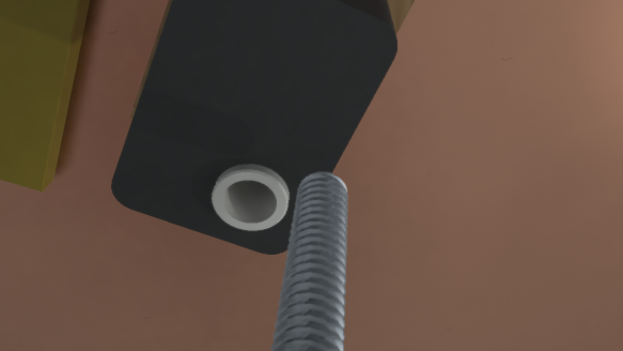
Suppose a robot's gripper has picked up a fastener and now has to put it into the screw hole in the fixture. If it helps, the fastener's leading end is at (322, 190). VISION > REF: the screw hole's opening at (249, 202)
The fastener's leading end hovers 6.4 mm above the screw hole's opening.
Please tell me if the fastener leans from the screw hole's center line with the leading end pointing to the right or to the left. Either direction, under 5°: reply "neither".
neither

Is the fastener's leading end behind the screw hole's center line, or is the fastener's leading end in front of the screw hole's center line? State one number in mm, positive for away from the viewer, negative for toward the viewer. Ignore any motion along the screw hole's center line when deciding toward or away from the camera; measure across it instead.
-11

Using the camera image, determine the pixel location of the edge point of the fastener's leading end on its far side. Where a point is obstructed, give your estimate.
(319, 210)

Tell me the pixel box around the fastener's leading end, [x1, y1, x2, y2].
[298, 170, 347, 210]

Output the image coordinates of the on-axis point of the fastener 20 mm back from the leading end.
(315, 266)

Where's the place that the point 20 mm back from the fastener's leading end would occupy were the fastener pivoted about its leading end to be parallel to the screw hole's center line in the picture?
(318, 267)

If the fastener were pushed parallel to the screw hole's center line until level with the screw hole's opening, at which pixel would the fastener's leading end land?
(324, 171)

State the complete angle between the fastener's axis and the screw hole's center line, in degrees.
1
